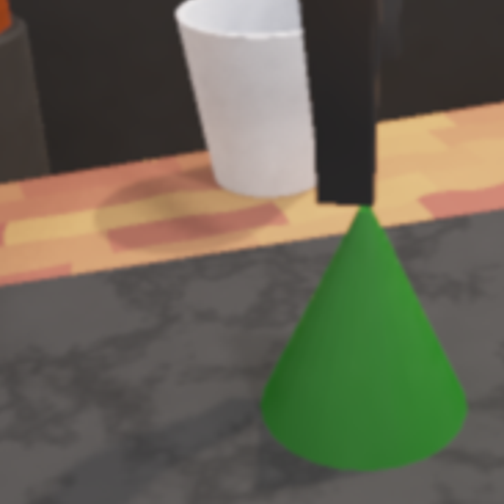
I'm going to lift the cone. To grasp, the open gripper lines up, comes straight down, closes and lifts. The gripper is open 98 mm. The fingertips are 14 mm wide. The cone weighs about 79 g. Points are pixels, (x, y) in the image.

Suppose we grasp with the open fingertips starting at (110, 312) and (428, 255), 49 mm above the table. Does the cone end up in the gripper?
Yes
